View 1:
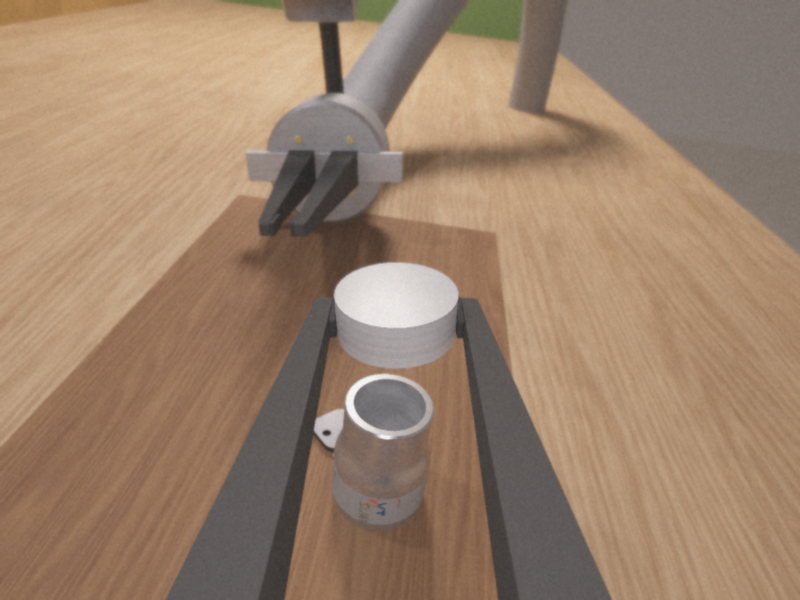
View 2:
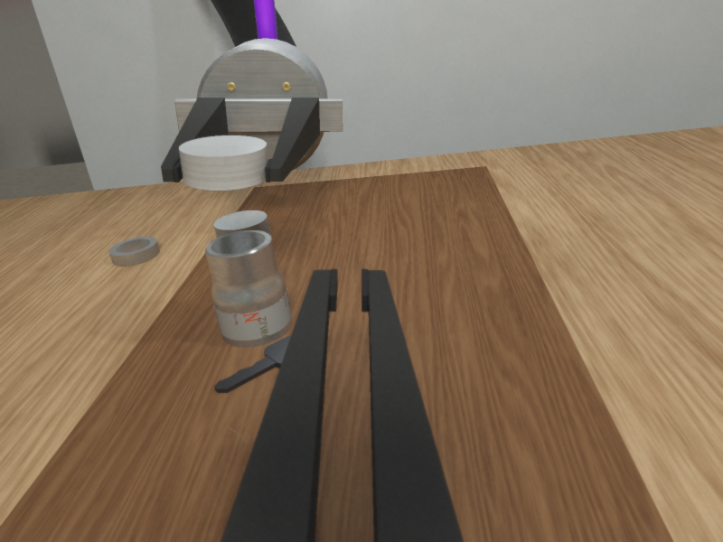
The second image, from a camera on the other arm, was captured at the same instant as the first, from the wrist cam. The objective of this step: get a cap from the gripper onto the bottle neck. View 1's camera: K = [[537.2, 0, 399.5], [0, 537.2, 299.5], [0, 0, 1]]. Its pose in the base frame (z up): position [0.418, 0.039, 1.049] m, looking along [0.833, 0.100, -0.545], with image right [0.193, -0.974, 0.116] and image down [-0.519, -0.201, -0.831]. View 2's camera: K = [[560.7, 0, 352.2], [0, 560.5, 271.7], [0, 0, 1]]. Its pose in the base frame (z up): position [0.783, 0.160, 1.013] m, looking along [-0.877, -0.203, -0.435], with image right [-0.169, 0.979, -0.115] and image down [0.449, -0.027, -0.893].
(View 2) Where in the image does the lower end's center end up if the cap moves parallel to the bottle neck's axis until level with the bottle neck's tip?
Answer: (240, 242)
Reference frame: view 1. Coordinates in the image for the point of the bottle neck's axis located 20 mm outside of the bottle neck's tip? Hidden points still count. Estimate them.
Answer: (396, 359)
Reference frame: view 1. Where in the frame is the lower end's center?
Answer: (396, 331)
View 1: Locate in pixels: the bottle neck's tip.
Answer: (389, 403)
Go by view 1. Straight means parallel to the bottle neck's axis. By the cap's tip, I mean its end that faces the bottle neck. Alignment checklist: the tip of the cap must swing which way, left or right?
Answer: left
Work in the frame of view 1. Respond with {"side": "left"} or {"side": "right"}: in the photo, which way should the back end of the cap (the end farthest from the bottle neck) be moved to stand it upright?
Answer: {"side": "right"}
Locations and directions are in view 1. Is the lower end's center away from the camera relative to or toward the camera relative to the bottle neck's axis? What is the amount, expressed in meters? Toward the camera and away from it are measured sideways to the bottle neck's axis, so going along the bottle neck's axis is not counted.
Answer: Toward, 0.0001 m
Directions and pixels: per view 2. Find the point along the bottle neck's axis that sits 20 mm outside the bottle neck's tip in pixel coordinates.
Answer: (229, 202)
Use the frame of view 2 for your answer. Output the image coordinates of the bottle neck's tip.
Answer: (238, 242)
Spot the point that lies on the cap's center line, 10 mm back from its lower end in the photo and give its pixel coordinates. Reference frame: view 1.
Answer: (396, 304)
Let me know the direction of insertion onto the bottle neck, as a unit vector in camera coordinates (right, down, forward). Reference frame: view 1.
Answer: [-0.12, 0.83, 0.54]
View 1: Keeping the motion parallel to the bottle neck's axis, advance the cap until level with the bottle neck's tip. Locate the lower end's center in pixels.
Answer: (386, 403)
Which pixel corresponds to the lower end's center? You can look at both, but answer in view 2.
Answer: (226, 177)
